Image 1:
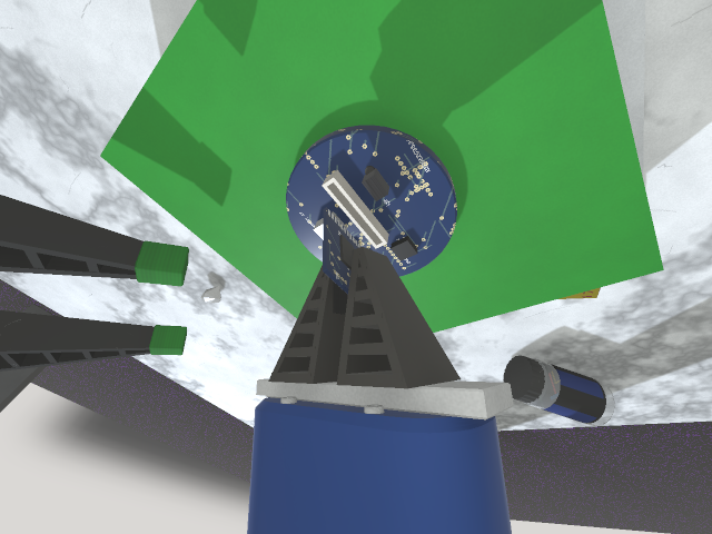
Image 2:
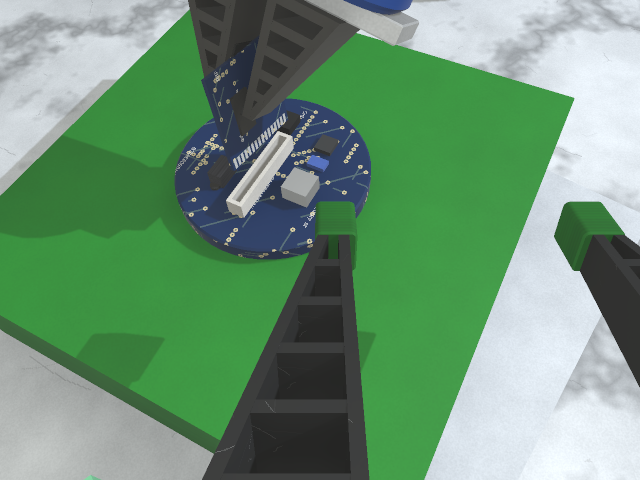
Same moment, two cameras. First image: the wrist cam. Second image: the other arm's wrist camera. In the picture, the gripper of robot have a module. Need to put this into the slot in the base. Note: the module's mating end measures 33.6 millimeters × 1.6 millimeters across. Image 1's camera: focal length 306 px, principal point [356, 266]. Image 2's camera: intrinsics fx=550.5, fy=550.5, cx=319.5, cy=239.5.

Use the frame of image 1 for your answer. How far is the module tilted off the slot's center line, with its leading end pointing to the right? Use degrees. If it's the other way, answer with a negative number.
-13
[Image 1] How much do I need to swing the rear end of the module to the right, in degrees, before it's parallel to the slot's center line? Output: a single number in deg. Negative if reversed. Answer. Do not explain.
-13
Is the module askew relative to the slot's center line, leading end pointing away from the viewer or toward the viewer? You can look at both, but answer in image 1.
away
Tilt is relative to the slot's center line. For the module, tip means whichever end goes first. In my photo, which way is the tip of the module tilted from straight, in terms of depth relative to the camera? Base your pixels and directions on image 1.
Away from the camera
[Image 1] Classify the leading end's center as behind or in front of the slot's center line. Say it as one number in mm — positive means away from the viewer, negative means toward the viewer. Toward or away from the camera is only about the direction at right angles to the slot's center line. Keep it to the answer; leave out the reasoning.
2
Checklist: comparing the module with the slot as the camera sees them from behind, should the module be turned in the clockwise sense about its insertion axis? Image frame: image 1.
No
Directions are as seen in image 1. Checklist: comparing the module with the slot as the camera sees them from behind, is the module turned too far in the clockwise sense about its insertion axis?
Yes
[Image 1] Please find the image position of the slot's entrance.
[356, 215]
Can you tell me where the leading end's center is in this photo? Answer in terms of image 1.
[350, 236]
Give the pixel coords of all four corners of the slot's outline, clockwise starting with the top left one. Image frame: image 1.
[326, 186], [333, 182], [382, 242], [376, 245]
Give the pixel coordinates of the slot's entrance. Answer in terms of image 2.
[260, 167]
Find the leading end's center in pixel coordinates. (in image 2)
[261, 144]
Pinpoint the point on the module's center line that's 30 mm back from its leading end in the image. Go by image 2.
[240, 69]
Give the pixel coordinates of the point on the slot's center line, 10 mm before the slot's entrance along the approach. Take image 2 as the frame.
[256, 149]
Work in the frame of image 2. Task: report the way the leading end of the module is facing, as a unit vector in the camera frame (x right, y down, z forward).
[0.15, 0.70, 0.70]
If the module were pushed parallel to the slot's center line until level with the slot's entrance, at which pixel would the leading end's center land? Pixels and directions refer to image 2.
[265, 165]
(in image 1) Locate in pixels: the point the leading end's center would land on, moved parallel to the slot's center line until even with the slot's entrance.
[355, 219]
